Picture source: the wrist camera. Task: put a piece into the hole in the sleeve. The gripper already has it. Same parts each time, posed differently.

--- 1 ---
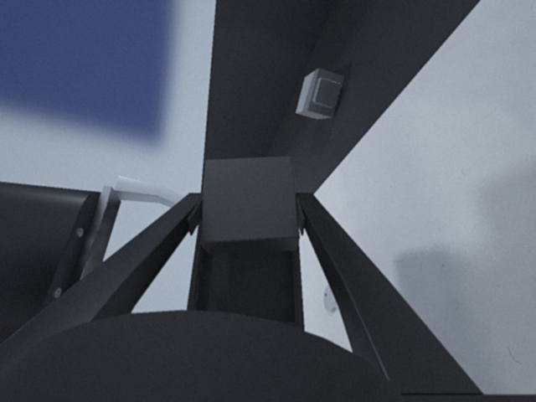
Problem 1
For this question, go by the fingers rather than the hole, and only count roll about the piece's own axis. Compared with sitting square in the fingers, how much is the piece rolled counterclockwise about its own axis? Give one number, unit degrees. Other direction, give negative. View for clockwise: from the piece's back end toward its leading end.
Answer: 3.0
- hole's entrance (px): (248, 269)

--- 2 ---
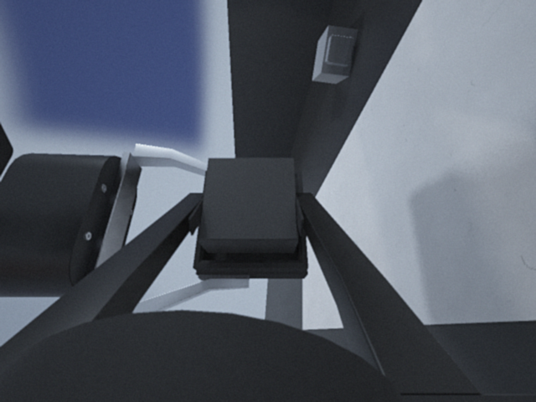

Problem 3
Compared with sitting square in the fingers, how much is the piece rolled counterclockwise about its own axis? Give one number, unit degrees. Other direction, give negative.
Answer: 0.0
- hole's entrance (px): (252, 214)

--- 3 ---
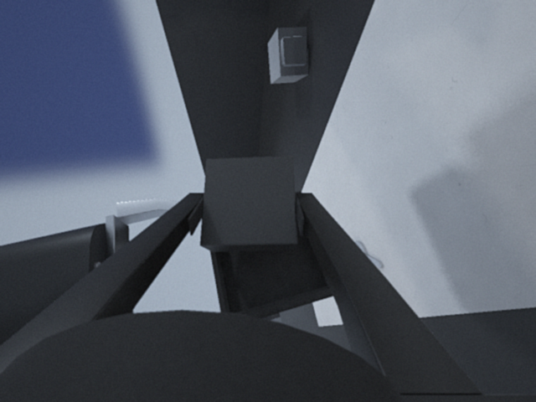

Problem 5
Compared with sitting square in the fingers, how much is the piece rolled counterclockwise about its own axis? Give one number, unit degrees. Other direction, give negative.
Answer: 0.7
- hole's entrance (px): (266, 250)

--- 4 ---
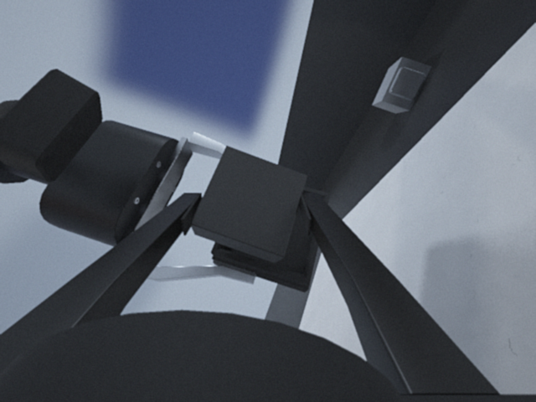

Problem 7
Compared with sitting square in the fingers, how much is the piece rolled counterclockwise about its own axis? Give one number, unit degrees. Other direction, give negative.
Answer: -17.7
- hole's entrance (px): (273, 221)

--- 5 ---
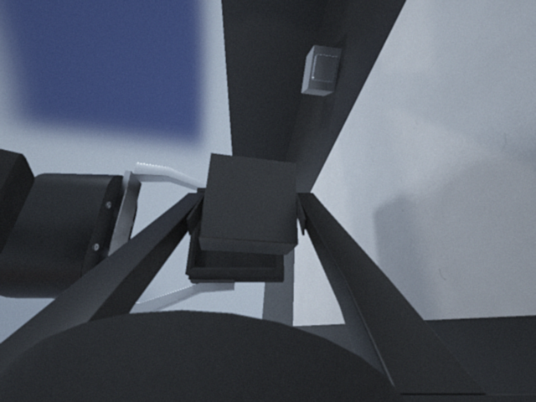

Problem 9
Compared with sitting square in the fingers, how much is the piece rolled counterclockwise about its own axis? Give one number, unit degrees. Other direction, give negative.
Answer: -1.0
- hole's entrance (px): (236, 227)

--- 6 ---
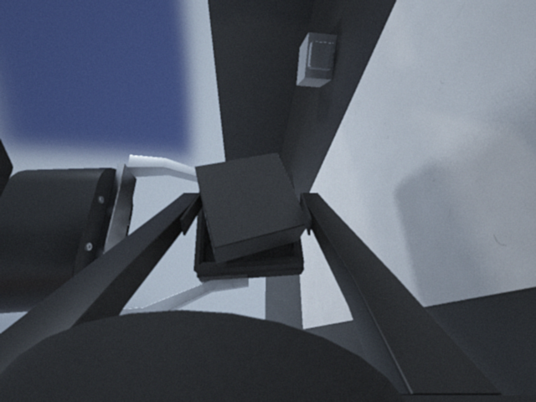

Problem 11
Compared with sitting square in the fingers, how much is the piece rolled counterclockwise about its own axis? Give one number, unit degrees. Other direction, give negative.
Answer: 18.5
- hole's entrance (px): (247, 215)

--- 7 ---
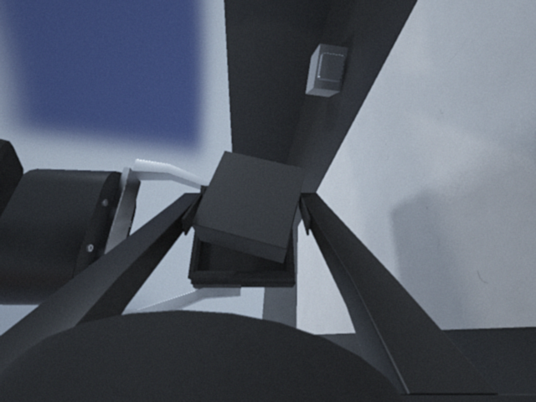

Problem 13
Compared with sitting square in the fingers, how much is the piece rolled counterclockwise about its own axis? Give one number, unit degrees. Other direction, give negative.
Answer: -15.3
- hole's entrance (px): (243, 227)

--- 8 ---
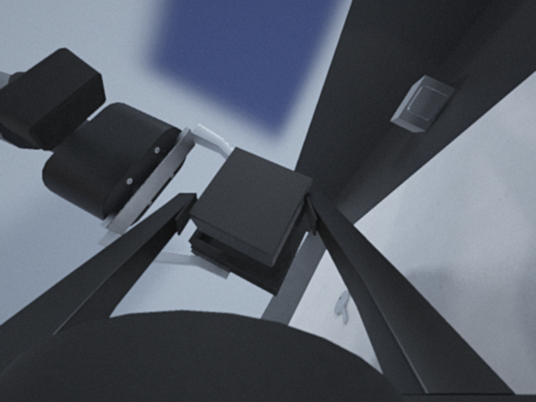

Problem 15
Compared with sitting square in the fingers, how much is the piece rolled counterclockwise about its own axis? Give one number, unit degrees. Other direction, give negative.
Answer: -27.0
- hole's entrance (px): (255, 221)
